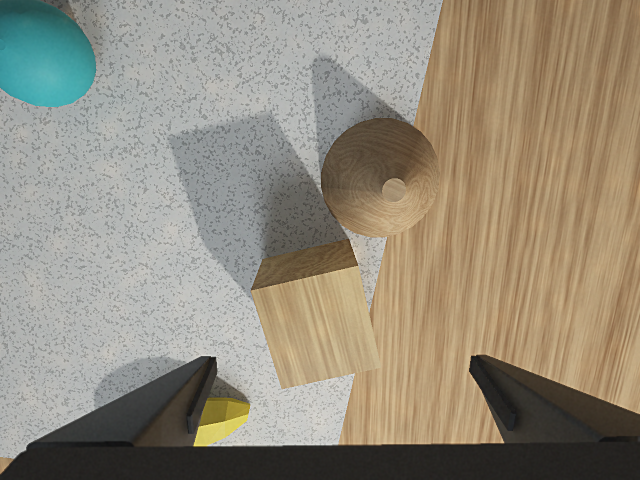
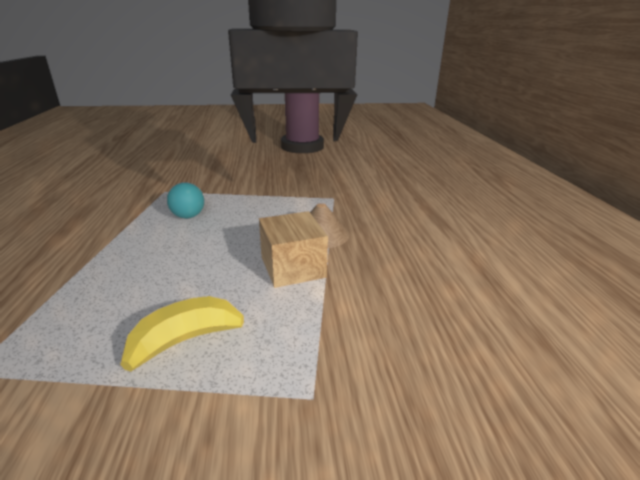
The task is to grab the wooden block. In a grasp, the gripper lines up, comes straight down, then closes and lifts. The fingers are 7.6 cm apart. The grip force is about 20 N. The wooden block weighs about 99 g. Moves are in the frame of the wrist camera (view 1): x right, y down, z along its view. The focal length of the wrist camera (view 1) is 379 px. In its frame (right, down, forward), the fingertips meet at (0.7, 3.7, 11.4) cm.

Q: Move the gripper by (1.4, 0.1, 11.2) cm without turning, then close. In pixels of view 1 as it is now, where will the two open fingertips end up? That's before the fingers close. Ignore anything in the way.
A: (291, 304) and (418, 304)

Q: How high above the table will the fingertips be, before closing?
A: 2.0 cm

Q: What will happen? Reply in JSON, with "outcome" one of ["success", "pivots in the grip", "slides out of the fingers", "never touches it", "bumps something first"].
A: {"outcome": "bumps something first"}

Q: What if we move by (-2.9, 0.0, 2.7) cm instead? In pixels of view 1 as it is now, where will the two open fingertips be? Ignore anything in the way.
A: (156, 340) and (362, 339)

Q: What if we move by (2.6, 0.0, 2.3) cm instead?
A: (306, 343) and (515, 342)

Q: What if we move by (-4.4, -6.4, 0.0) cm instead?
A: (68, 150) and (322, 152)

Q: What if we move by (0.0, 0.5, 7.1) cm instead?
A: (256, 326) and (412, 325)

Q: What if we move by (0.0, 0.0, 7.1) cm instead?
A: (256, 316) and (412, 315)

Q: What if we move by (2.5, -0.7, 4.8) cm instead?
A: (305, 310) and (483, 309)
